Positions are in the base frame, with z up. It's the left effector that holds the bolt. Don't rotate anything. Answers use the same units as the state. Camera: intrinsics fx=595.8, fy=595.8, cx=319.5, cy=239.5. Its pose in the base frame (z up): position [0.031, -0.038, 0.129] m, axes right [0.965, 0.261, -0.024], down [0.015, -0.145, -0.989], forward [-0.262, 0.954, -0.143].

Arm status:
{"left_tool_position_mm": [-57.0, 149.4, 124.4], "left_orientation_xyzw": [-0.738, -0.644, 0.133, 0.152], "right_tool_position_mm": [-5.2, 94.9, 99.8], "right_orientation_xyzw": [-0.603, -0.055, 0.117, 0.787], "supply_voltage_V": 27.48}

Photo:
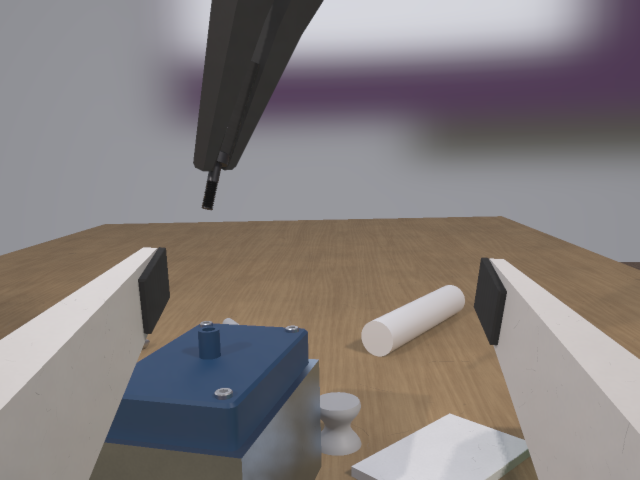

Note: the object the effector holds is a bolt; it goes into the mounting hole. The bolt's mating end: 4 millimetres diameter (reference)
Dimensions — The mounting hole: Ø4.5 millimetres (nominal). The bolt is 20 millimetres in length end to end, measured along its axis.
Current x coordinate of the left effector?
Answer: -57.0 mm
